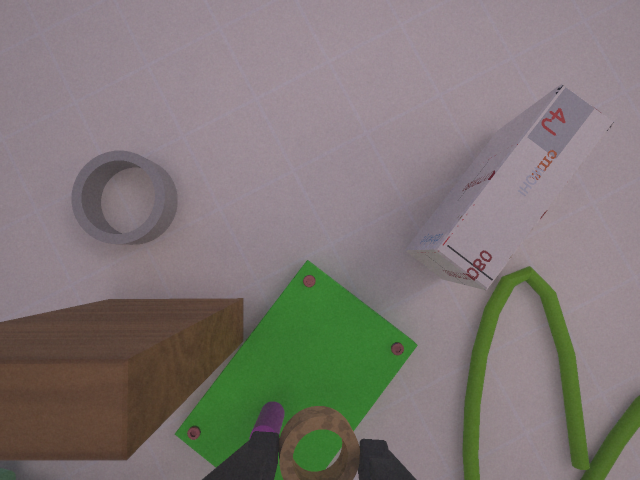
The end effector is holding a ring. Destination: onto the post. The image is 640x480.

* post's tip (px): (263, 439)
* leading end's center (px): (316, 444)
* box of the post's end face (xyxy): [249, 425, 277, 453]
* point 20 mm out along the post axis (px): (250, 475)
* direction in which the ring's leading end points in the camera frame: [-0.16, 0.06, 0.99]
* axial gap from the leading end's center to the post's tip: 13.4 mm
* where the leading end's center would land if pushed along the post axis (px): (318, 423)
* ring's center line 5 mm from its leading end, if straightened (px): (315, 453)
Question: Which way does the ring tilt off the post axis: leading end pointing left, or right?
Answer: left
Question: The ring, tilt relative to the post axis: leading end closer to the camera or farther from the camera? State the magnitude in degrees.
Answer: farther, 3.0 degrees
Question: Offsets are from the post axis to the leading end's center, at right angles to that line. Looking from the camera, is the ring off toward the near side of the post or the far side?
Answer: Near side
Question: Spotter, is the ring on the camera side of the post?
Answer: Yes
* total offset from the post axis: 18.1 mm
